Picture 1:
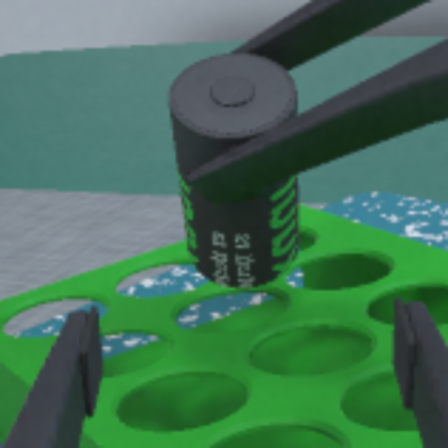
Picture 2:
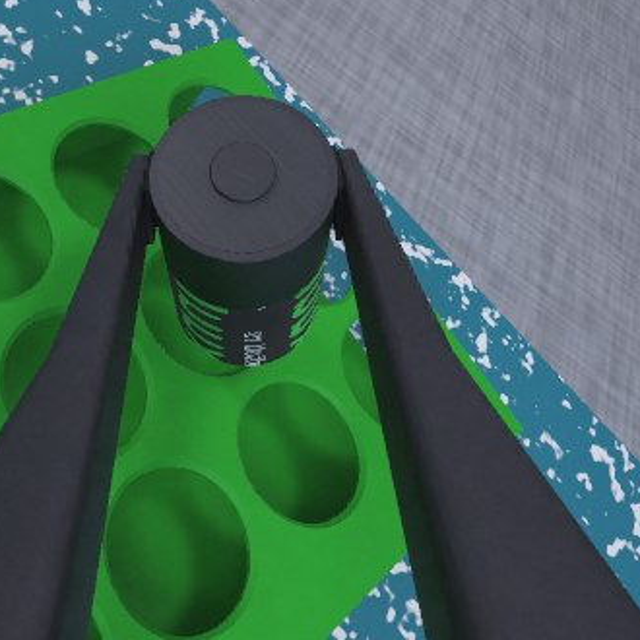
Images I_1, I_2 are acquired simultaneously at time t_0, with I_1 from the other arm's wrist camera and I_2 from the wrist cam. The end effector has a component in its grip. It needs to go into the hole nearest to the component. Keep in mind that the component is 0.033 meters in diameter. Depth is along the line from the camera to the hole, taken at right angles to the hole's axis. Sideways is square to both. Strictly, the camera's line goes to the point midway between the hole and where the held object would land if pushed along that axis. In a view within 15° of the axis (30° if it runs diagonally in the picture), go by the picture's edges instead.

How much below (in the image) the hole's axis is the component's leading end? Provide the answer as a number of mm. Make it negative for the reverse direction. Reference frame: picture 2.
+4.5
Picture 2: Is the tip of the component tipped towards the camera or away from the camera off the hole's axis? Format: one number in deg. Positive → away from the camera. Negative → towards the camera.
+27
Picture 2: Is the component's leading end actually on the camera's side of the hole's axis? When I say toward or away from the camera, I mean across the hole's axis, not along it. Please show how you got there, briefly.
Picture 2: tip at [245, 297], hole at [206, 306]
Picture 1: tip at [243, 245], hole at [230, 307]
Let g be the gap along the axis, d the offset away from picture 2's camera, and s the offset downward in picture 2
s ≈ 4.5 mm
In picture 2 it looks 8.3 mm out along the axis: 0.61 g + 0.79 d - 0.01 s = 8.3
In picture 1 it looks 17.6 mm out along the axis: 0.93 g + 0.3 d + 0.23 s = 17.6
Solving: g = 19.2 mm, d = -4.2 mm
Answer: Yes
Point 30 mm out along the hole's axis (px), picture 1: [217, 214]
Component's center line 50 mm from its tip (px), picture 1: [234, 123]
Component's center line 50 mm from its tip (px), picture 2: [243, 201]
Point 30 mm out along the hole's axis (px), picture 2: [267, 252]
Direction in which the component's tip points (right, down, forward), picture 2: [0.08, 0.47, 0.88]
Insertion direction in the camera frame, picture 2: [-0.43, 0.51, 0.74]
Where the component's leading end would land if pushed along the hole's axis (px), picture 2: [207, 329]
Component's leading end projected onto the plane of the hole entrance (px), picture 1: [251, 305]
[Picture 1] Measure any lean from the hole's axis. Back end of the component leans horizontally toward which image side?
Right
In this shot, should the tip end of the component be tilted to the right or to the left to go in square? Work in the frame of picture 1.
It should be tilted to the right.
